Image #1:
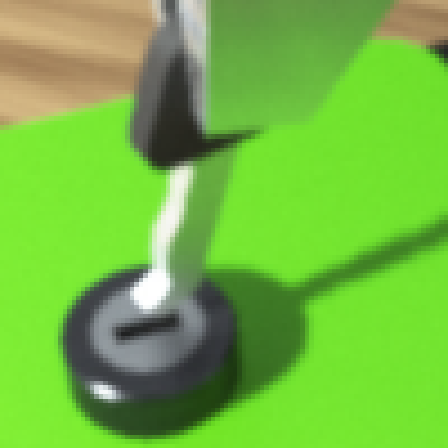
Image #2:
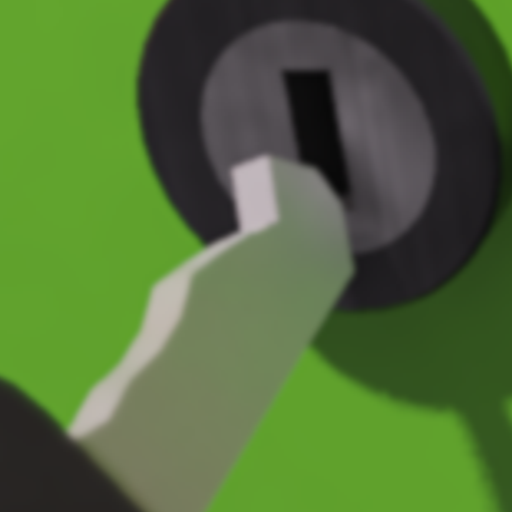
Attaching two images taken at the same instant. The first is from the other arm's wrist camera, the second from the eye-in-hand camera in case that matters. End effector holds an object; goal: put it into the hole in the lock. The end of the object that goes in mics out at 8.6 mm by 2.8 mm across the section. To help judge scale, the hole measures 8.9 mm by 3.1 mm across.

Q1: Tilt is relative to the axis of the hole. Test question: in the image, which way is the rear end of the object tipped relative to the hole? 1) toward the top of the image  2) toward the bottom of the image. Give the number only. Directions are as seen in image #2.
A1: 2
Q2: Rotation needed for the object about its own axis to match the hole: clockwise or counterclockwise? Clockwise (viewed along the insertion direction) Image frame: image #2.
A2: clockwise
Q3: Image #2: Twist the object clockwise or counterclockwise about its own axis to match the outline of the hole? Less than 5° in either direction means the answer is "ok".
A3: clockwise
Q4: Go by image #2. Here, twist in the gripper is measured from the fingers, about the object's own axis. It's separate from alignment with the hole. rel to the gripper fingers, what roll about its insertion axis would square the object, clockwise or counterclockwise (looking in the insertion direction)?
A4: clockwise
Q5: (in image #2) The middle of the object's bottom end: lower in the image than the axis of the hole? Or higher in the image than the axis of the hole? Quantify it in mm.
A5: lower, 2 mm
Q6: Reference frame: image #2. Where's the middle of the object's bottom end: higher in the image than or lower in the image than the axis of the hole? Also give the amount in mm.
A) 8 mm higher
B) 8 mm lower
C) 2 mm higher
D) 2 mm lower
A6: D
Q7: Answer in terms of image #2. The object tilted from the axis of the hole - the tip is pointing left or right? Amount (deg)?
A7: right, 7°
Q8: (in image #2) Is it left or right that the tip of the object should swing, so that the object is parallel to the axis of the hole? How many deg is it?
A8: left, 7°
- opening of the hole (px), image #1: (147, 327)
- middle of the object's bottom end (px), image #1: (162, 304)
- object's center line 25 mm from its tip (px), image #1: (201, 167)
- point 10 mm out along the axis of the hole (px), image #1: (139, 271)
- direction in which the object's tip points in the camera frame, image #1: [-0.17, 0.80, 0.58]
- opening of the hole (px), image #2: (319, 141)
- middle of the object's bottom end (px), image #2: (311, 193)
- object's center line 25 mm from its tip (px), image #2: (138, 449)
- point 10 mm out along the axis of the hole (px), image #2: (268, 189)
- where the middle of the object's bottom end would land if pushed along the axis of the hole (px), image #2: (326, 178)
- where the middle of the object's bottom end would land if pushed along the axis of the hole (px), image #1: (165, 322)
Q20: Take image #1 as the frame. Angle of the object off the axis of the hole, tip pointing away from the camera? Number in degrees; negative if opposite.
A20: 5
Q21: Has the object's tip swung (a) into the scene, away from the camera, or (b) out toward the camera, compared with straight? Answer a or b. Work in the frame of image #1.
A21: a
